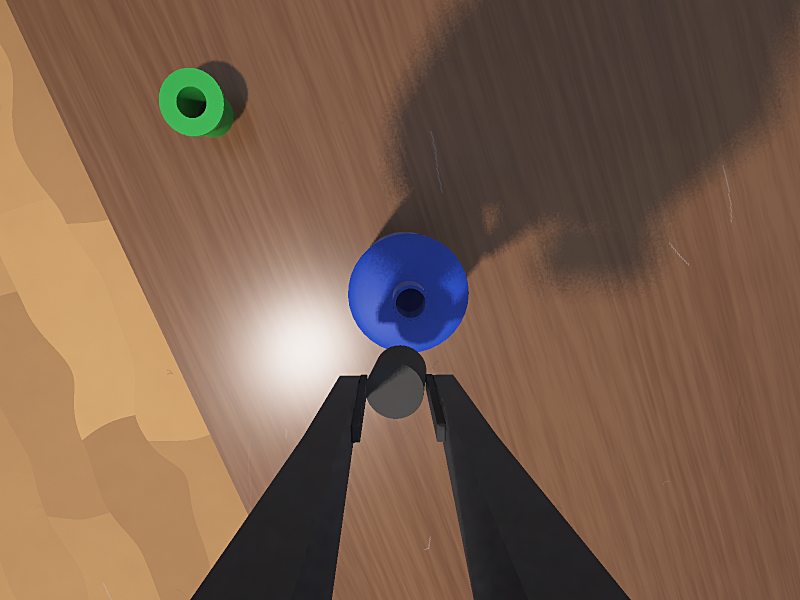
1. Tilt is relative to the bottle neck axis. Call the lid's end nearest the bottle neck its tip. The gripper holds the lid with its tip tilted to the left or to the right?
The tip is tilted to the right.
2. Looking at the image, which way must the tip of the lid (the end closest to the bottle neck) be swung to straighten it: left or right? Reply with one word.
left
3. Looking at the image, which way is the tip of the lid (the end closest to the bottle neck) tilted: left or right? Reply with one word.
right
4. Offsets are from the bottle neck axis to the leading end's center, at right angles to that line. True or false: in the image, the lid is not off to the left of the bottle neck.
False
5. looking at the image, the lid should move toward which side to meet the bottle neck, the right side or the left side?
the right side
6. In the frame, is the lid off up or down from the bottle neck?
down
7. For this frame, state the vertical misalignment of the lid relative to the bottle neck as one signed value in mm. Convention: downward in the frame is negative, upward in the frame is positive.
-21.0 mm
